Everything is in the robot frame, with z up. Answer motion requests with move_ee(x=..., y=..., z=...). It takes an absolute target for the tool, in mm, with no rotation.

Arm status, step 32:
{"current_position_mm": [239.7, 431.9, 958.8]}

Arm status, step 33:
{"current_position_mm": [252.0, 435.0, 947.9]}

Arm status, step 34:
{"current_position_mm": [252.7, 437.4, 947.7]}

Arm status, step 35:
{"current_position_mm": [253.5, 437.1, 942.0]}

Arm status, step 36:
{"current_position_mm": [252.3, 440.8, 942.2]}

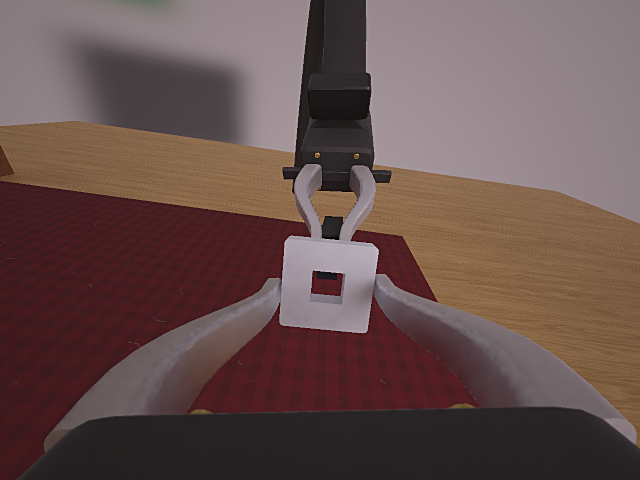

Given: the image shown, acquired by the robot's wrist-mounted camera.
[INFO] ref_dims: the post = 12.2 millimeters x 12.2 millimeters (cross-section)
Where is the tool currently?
[252.3, 440.8, 942.2]
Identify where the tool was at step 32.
[239.7, 431.9, 958.8]
